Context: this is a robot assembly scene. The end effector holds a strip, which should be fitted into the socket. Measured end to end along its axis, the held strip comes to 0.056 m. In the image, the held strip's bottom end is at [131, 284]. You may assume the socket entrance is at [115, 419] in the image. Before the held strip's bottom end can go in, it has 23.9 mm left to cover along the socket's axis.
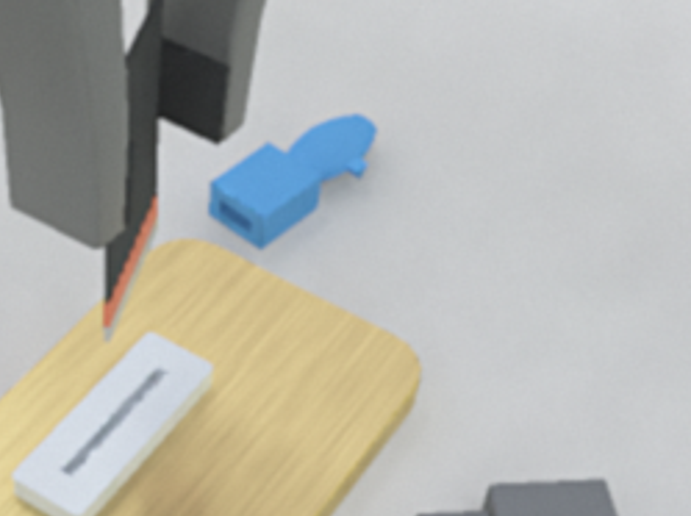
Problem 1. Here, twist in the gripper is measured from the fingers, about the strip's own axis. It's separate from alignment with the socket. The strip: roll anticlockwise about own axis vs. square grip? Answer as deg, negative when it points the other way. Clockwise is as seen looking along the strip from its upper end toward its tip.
19

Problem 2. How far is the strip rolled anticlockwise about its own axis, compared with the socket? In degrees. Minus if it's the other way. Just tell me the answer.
19

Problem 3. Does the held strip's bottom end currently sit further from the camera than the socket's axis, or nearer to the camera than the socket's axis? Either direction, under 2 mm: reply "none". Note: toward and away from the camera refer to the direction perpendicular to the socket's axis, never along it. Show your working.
Tip at [131, 284], socket at [115, 419]
Gap along the axis ≈ 23.9 mm
Pushed straight in, it lands at [130, 368]
Its miss has a component of 50.7 px further from the camera
Scale that way ≈ 4.0 px/mm
Offset = 50.7 / 4.0 = 12.7 mm
=> Further

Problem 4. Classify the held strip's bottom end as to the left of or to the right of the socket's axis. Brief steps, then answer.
Tip at [131, 284], socket at [115, 419]
Gap along the axis ≈ 23.9 mm
Pushed straight in, it lands at [130, 368]
Its miss has a component of 14.1 px to the right
Scale that way ≈ 5.19 px/mm
Offset = 14.1 / 5.19 = 2.7 mm
=> Right

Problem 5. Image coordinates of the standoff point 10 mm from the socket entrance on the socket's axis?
[115, 385]

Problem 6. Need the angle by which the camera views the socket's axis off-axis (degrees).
39

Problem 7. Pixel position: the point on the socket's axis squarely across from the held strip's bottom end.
[116, 335]

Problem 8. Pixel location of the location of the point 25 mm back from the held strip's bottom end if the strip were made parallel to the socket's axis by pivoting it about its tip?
[132, 184]

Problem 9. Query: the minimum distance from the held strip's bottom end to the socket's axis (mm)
12.9
